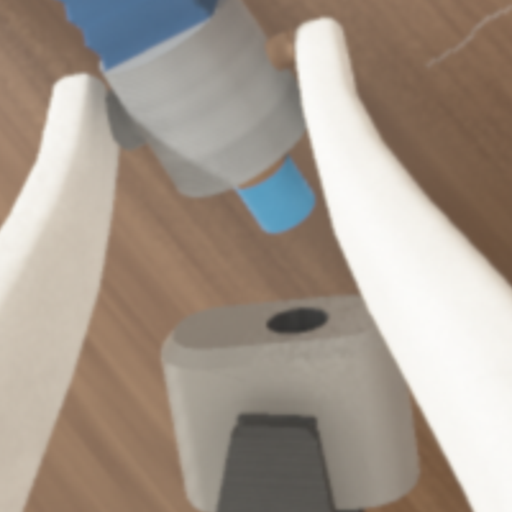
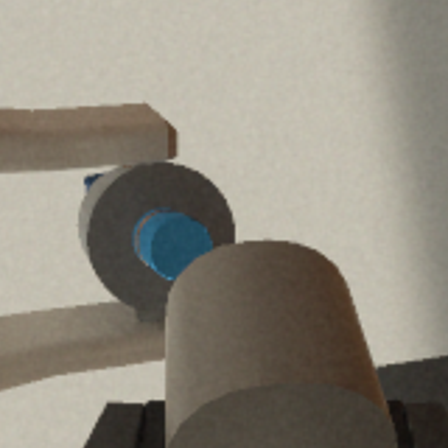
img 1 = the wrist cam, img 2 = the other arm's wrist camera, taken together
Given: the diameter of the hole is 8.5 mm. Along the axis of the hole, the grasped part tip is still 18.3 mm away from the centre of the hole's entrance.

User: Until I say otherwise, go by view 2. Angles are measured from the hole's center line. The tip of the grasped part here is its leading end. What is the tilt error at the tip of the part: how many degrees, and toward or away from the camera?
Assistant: 20.7° toward the camera
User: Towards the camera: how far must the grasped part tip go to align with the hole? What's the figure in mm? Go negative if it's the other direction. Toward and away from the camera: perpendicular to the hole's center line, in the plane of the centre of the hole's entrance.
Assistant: -2.3
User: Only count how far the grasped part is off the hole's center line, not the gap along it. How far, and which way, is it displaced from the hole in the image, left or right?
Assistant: 7.3 mm left
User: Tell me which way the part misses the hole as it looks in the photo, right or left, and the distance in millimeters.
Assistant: Left, 7.3 millimeters
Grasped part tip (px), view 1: (289, 212)
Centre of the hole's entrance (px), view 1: (297, 320)
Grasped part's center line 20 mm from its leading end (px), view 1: (209, 92)
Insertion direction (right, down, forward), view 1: [0.16, 0.96, 0.21]
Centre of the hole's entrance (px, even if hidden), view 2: (255, 348)
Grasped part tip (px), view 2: (181, 249)
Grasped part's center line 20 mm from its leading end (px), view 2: (151, 231)
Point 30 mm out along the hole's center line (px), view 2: (237, 217)
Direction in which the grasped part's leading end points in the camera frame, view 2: [0.31, -0.02, -0.95]
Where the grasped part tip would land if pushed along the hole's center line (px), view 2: (182, 335)
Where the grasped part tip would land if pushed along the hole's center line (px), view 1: (309, 342)
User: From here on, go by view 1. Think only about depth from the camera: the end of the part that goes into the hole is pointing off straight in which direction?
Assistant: Away from the camera
